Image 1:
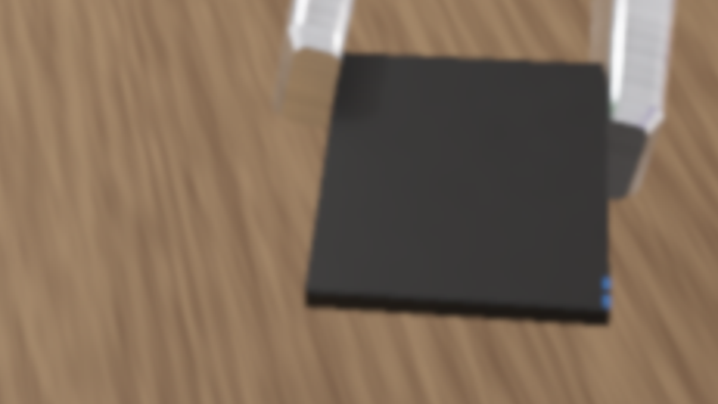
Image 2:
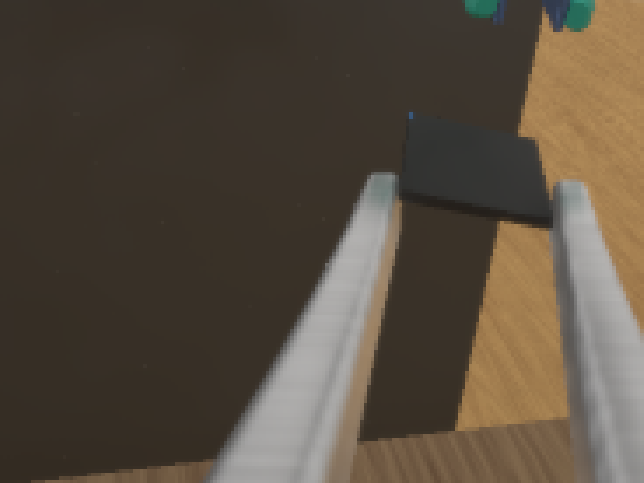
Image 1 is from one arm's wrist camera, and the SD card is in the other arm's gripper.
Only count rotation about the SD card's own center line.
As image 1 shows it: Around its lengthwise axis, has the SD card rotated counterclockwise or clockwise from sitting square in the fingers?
counterclockwise
